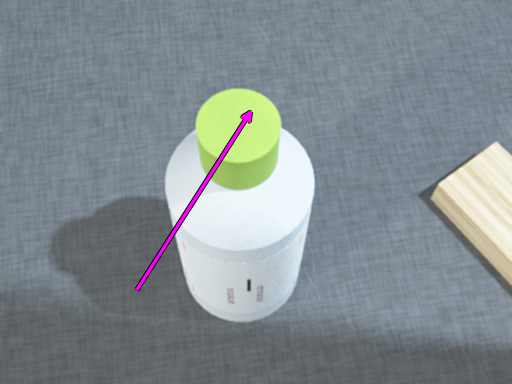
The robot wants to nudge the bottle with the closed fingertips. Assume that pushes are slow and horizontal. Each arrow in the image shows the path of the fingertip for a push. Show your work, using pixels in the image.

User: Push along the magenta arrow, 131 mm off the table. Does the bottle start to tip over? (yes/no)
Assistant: Center of mass: (240, 220)
Path: (137, 289) to (250, 112)
The push is 131 mm up, and the edge of the base is 28 mm past the center of mass.
Tipping takes table friction over about 0.2, and most tables have more.
Answer: yes
